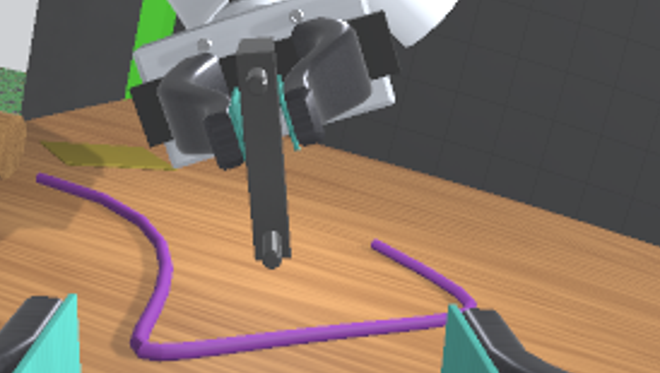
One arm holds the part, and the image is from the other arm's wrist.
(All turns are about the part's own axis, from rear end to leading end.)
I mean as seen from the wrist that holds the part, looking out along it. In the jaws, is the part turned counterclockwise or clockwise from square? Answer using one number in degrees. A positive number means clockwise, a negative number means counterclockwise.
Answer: -13
